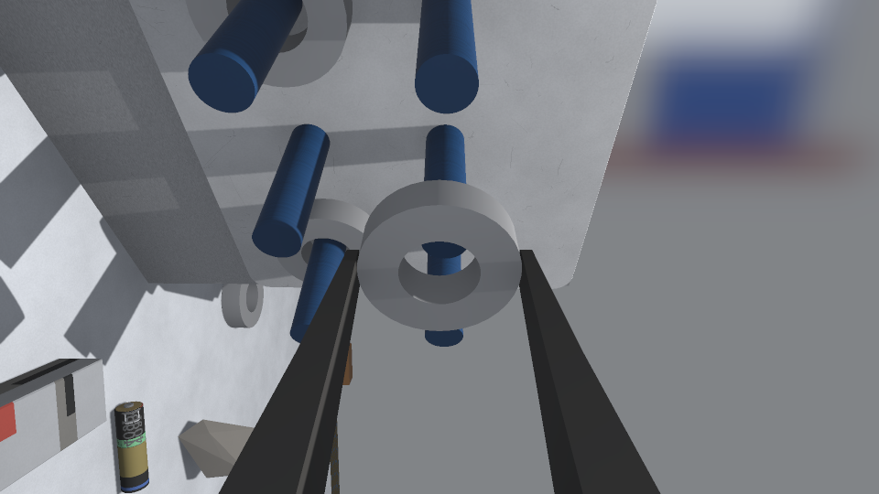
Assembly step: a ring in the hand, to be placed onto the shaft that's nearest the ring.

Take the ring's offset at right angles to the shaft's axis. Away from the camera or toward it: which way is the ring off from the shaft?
toward
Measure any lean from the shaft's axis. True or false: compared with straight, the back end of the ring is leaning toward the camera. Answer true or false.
true
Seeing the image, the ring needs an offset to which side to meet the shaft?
The right
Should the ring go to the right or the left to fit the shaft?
It should go to the right.
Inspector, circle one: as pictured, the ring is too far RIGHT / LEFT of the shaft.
Left
